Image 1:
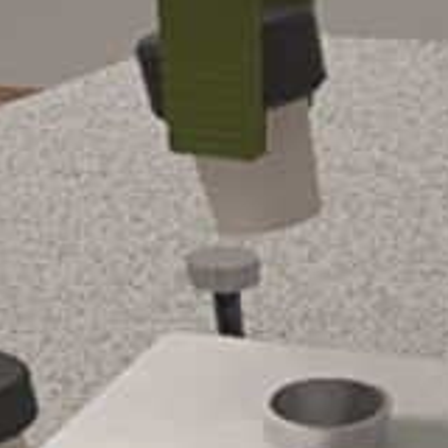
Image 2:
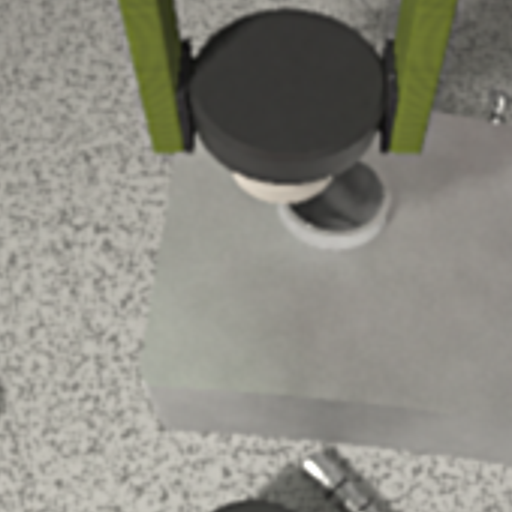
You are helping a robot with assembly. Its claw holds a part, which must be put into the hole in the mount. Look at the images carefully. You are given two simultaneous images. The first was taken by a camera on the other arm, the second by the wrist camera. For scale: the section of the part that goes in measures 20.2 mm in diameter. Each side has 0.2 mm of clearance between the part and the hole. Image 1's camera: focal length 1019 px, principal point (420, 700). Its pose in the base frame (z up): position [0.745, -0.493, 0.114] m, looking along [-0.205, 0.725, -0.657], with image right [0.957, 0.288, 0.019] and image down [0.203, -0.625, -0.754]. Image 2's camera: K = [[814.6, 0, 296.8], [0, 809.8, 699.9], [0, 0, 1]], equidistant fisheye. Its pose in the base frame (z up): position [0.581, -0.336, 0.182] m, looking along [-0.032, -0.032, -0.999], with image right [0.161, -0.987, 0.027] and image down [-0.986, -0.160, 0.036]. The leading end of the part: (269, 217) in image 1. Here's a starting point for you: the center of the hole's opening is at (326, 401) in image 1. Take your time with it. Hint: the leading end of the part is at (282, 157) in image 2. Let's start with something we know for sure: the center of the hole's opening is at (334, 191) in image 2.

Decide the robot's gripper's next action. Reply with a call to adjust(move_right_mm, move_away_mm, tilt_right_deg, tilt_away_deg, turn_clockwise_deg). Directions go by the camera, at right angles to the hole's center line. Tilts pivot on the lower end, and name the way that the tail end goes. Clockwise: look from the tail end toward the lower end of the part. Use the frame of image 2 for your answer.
adjust(10.2, 11.6, -2, 10, 0)
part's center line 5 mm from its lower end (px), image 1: (262, 185)
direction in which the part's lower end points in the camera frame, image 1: [0.16, 0.75, 0.65]
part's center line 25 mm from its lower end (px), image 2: (288, 87)
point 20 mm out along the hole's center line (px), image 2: (342, 136)
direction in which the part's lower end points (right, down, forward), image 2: [-0.05, -0.21, 0.98]
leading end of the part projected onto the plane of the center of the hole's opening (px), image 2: (281, 233)
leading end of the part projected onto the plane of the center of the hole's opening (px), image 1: (281, 372)

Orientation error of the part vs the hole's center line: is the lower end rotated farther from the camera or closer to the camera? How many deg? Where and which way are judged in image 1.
closer, 1°
